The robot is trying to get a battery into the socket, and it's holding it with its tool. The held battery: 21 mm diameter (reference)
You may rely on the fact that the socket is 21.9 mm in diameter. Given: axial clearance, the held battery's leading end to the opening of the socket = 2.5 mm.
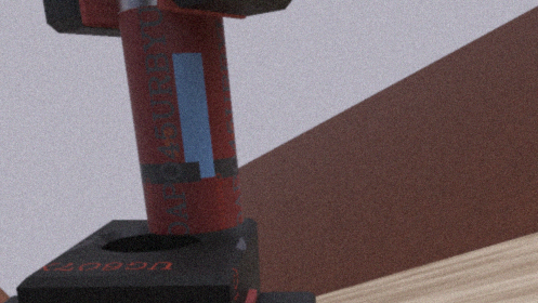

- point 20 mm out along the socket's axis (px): (142, 148)
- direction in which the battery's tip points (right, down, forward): [0.06, 0.96, 0.26]
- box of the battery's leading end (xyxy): [149, 217, 243, 236]
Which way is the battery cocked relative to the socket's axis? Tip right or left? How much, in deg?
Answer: right, 2.3°
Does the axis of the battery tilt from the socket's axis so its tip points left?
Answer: no
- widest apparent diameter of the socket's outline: 100 px
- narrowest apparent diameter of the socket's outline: 23 px
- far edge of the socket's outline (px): (151, 226)
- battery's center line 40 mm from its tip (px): (173, 37)
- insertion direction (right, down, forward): [0.01, 0.95, 0.30]
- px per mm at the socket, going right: 4.6
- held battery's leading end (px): (197, 226)
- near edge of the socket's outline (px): (150, 249)
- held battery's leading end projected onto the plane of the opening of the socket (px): (197, 236)
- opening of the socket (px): (151, 237)
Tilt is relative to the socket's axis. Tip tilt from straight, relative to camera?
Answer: 3.1° toward the camera.
